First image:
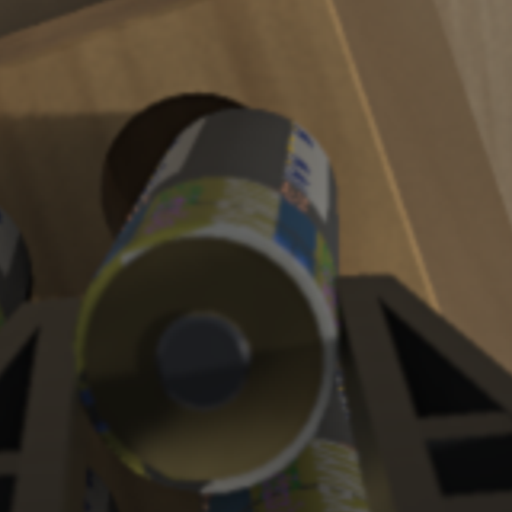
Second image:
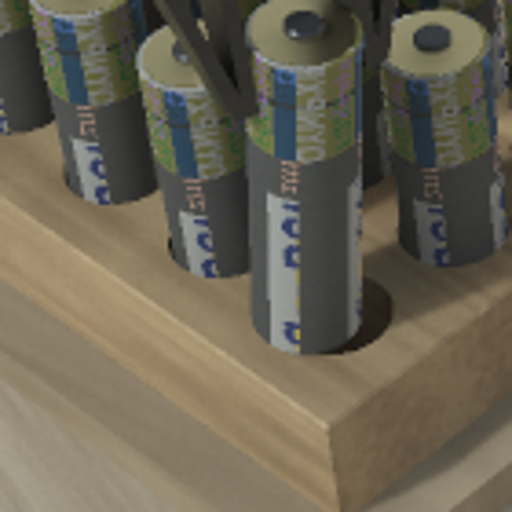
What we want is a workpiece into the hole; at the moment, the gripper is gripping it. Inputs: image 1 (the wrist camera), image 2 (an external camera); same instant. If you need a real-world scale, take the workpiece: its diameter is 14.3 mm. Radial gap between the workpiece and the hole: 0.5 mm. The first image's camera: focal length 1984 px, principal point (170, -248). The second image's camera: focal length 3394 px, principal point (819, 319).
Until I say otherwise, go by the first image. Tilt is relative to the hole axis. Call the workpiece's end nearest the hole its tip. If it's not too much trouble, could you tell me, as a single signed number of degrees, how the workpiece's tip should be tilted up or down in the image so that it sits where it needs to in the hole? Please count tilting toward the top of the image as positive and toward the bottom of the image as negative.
+3°
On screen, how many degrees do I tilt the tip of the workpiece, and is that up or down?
3°, up
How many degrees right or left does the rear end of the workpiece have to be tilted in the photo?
5° right.
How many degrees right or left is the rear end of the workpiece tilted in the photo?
5° left.
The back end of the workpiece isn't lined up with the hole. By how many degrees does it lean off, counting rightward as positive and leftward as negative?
-5°
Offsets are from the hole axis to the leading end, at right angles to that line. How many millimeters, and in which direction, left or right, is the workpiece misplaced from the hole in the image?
3.9 mm, right
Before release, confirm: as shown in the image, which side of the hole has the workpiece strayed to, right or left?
Right
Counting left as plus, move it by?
3.9 mm
